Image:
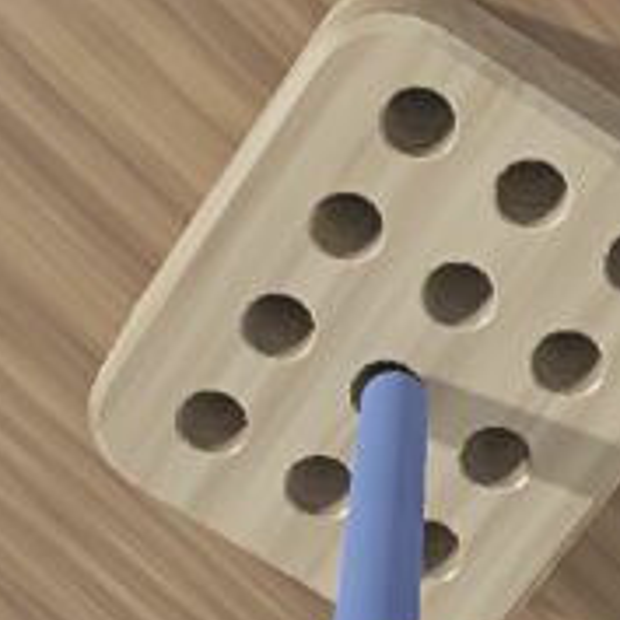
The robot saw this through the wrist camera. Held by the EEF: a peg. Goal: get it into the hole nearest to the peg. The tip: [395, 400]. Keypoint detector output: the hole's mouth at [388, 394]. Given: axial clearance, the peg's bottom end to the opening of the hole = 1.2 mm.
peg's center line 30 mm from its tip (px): [382, 552]
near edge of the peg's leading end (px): [401, 370]
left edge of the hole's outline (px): [353, 387]
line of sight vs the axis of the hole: 28.9°
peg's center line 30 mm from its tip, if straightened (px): [366, 551]
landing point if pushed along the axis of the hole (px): [396, 395]
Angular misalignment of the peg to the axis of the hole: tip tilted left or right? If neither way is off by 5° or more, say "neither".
neither
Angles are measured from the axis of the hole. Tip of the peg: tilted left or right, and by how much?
Left by 3.0°
